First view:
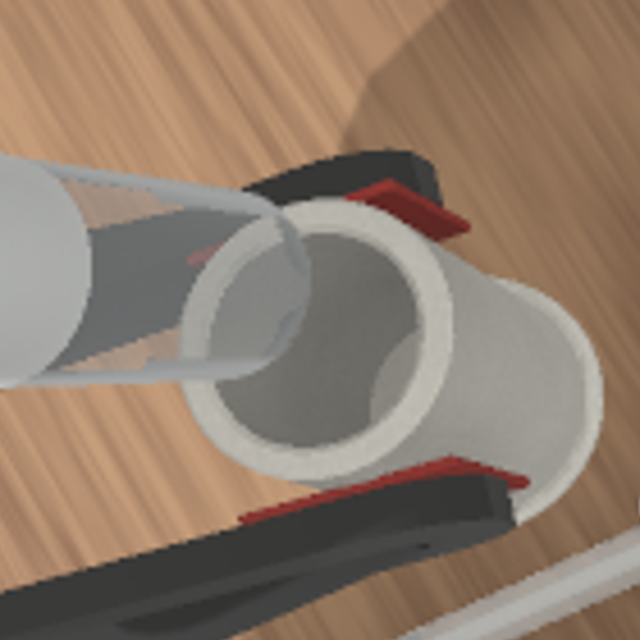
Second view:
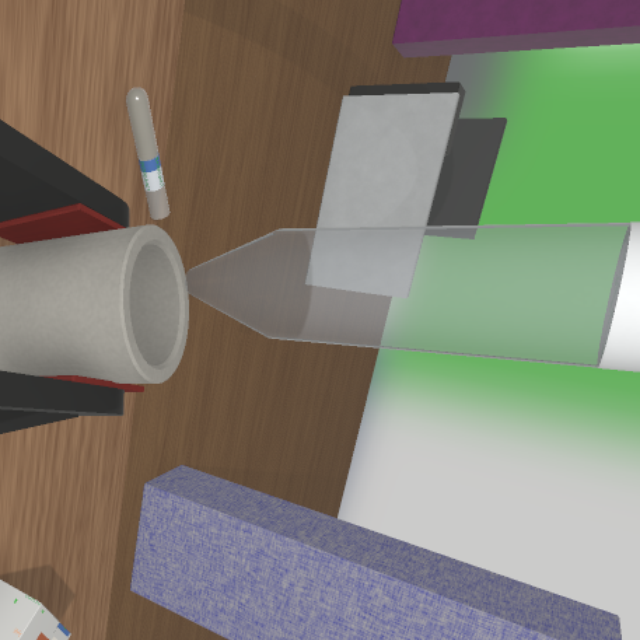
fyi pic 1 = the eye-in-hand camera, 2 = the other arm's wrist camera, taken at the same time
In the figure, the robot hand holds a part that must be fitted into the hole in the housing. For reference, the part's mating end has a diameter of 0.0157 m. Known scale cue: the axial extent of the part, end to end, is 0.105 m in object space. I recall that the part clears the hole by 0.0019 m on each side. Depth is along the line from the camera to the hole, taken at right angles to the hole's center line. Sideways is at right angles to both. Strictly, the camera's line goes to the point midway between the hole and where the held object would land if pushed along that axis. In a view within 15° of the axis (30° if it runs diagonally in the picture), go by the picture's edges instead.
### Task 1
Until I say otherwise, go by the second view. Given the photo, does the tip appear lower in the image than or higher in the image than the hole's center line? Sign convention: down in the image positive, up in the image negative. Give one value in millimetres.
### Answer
-3.4

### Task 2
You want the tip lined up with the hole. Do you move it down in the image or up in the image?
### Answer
down

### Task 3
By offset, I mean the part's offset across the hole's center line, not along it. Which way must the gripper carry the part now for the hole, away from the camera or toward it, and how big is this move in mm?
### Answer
Toward the camera, 1.5 mm.

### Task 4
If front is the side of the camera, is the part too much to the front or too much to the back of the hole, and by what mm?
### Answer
Too much to the back, 1.5 mm.

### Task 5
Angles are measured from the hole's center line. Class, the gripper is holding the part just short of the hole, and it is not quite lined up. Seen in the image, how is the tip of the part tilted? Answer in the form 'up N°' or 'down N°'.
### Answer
up 6.6°

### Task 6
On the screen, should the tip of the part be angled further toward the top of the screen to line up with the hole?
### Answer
No

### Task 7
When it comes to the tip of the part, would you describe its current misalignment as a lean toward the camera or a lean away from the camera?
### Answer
Away

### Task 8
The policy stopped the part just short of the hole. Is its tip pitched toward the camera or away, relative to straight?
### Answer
Its tip is pitched away from the camera.
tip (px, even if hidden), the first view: (286,289)
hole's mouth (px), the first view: (308,339)
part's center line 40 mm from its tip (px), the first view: (71,277)
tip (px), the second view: (190,281)
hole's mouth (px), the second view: (159,305)
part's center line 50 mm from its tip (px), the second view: (590,296)
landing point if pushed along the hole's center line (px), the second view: (162,284)
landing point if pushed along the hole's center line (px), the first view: (306,298)

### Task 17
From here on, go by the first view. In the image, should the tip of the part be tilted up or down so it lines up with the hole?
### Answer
down

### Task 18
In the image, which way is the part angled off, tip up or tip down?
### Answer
Tip up
